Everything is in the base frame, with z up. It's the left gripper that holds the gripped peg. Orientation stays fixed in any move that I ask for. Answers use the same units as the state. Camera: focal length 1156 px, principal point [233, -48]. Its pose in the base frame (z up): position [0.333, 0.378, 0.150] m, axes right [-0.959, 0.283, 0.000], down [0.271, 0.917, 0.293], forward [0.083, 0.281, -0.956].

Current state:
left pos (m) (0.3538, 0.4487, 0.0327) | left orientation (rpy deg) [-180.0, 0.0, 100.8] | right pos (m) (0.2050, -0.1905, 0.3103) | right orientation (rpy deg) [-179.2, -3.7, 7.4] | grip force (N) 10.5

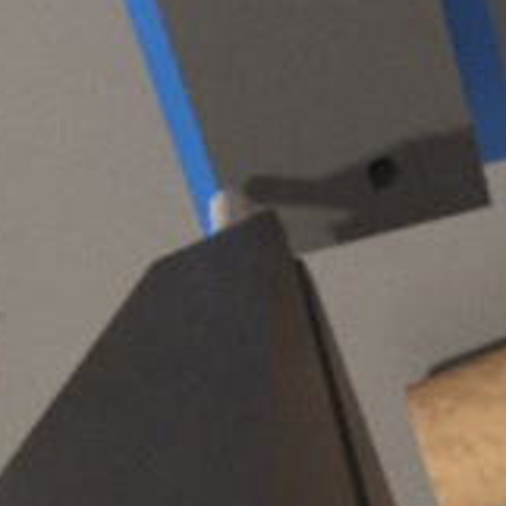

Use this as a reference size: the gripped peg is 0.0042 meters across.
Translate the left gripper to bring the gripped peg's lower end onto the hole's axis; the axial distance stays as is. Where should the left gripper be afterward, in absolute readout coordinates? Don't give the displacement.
(0.3336, 0.4527, 0.0327)

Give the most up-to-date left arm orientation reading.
[-180.0, 0.0, 100.8]

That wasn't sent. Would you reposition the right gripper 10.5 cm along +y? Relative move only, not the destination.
(0.0000, 0.1050, 0.0000)
